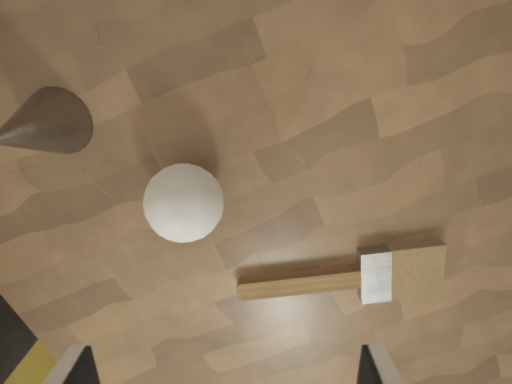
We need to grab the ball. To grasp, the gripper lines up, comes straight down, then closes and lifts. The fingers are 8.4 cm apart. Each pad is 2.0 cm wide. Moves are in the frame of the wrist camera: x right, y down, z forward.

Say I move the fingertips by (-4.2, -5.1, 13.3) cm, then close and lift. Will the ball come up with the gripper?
Yes

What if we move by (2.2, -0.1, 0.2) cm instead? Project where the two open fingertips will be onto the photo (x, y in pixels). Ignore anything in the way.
(166, 360) and (421, 359)
